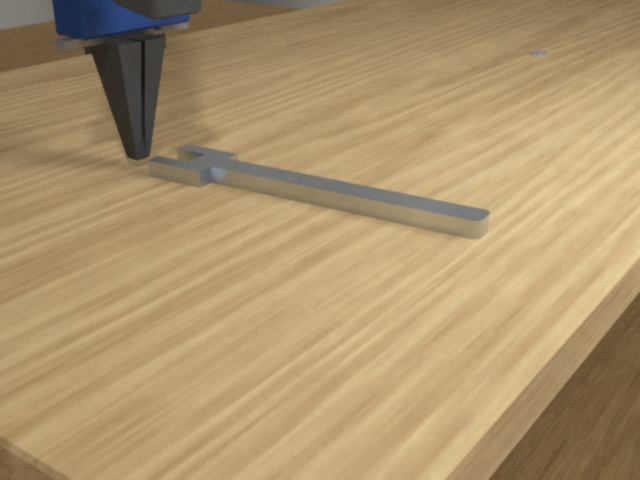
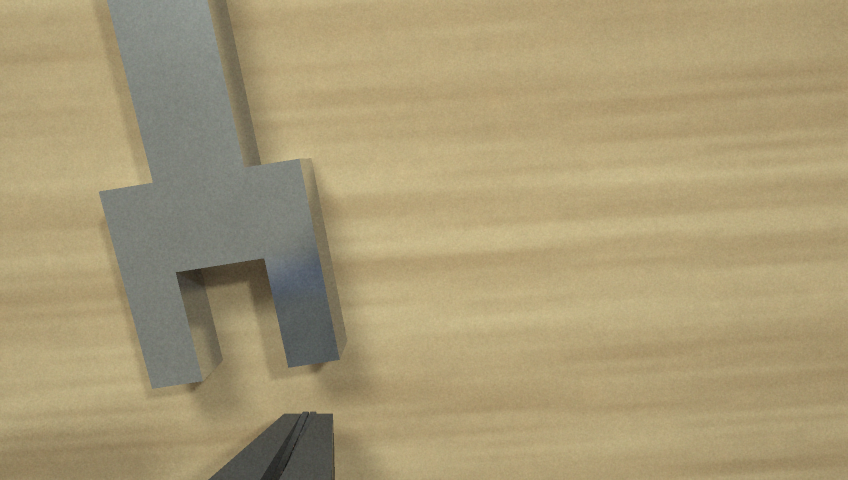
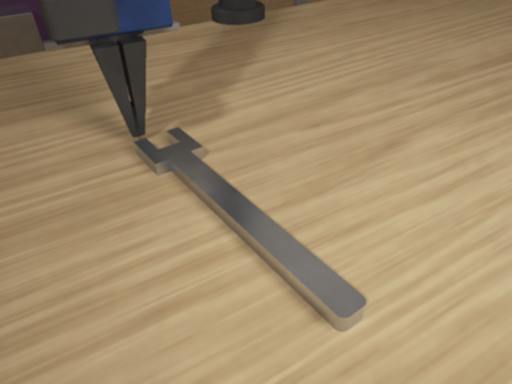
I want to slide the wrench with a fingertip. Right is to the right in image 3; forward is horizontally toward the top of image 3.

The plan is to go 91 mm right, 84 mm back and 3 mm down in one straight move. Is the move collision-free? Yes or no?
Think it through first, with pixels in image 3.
Path of the gripper's tip: (137, 134) to (240, 192)
Height above the table: 7 mm to 4 mm
After 13 mm, a finger hits the wrench at (145, 137).
Answer: No
